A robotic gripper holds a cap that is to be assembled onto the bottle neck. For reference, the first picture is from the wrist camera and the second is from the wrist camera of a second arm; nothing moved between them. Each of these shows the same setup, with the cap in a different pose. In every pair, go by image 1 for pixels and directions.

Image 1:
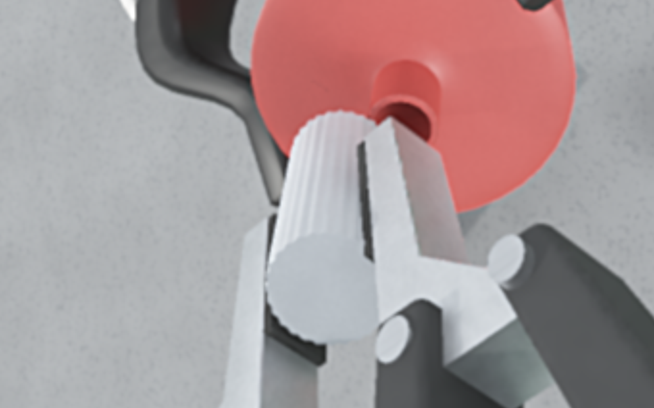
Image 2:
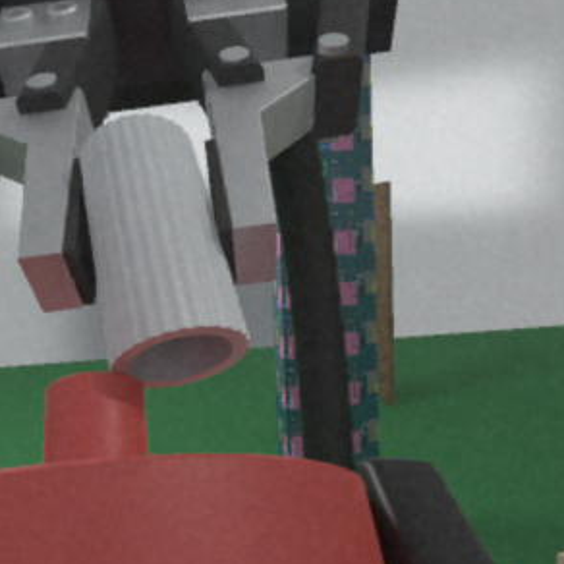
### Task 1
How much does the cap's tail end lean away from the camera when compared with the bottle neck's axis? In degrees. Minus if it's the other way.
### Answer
-5.2
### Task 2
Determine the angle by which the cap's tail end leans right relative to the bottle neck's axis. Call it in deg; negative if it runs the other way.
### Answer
+3.5

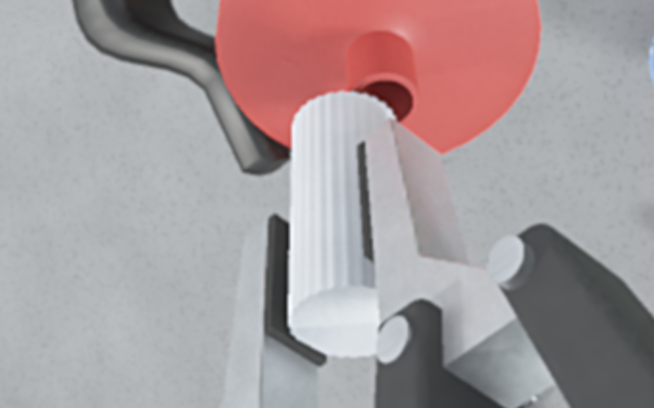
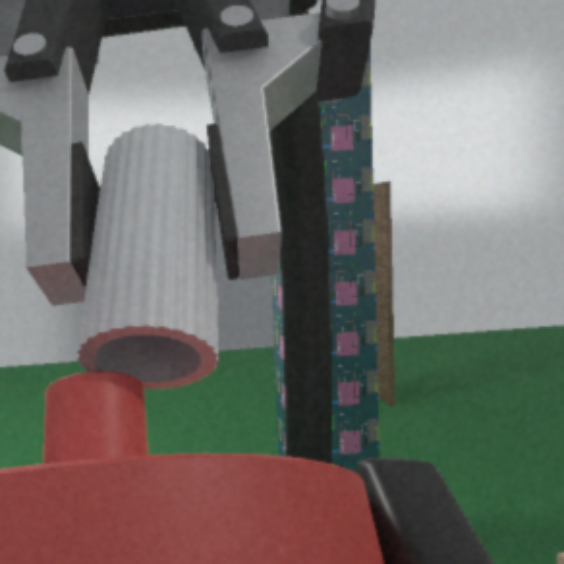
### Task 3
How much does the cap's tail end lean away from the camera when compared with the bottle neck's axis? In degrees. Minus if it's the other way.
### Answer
+7.5
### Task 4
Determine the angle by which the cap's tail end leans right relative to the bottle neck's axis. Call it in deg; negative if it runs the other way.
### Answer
-1.0
